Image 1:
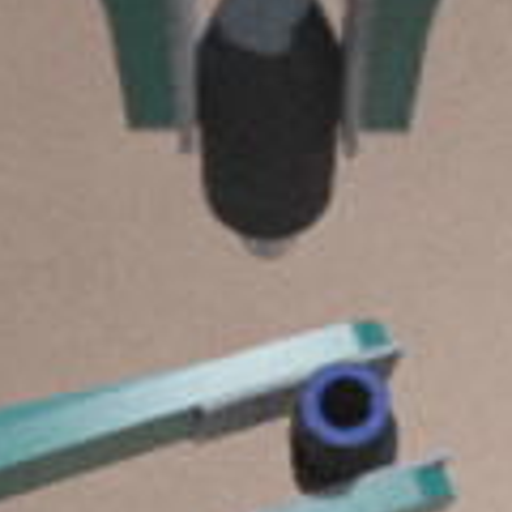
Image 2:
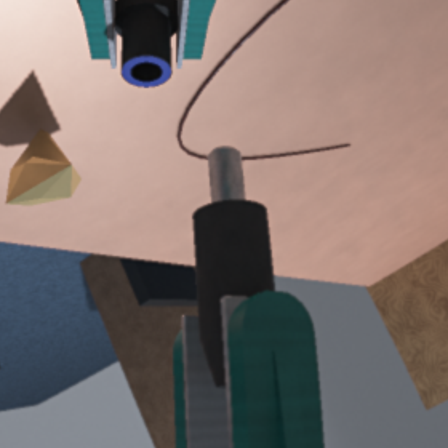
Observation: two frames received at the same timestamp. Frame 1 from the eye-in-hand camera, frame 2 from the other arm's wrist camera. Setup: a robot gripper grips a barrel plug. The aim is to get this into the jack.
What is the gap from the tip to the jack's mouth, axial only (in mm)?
18.9 mm

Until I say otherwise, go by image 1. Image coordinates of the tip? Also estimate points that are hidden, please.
(267, 238)

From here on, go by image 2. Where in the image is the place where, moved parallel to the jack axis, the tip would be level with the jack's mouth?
(216, 62)

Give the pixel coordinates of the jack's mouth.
(146, 72)

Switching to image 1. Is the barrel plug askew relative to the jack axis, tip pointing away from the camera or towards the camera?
Towards

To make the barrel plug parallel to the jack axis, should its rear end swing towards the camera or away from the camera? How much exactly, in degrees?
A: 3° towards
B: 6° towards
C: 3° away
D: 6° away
A

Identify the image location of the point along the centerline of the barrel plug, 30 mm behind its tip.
(269, 65)

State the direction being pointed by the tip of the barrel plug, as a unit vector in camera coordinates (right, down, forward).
[0.00, 0.22, 0.98]

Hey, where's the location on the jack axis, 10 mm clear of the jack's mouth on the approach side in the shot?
(346, 372)

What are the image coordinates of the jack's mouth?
(345, 403)

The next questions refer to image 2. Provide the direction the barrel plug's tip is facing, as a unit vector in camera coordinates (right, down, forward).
[-0.03, -0.95, 0.32]

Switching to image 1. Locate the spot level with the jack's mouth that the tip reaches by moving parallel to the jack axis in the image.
(274, 309)

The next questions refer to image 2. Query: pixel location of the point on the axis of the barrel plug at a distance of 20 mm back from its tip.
(234, 269)

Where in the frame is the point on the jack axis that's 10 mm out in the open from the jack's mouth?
(146, 116)

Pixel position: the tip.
(223, 151)

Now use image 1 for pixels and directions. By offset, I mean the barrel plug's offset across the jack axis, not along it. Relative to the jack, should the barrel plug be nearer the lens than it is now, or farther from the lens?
Nearer

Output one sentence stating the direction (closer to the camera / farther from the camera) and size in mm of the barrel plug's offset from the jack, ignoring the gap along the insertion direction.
The barrel plug is 10.8 mm farther from the camera.

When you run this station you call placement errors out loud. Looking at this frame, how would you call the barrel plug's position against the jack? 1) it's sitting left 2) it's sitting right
1

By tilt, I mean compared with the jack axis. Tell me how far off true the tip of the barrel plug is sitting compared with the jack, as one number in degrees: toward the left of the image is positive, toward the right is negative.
2°

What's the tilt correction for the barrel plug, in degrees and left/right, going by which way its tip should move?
2° right

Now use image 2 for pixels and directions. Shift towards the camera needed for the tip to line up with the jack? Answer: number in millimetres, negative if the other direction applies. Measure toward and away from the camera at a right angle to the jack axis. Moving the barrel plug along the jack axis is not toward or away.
-2.2

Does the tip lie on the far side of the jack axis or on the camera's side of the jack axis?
Camera's side
